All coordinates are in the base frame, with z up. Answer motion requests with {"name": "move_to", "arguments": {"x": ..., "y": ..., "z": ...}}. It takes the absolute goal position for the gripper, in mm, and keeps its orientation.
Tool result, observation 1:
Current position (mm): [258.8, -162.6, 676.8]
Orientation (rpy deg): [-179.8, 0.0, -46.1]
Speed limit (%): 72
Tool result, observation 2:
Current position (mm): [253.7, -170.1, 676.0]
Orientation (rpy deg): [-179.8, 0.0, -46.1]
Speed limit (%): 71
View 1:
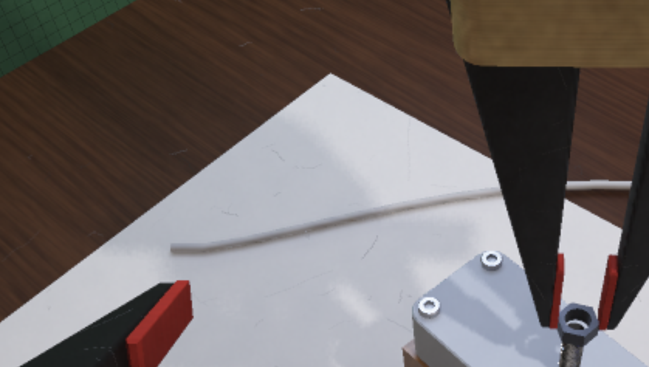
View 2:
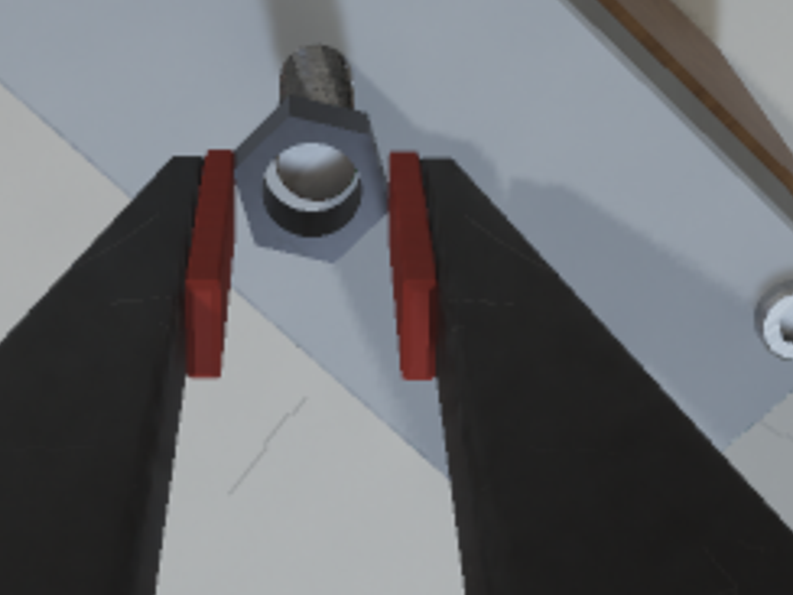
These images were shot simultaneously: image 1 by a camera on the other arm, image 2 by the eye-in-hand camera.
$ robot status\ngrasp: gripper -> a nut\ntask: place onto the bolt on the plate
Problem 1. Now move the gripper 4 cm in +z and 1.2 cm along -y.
{"name": "move_to", "arguments": {"x": 253.7, "y": -182.1, "z": 716.0}}

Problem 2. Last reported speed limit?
71%
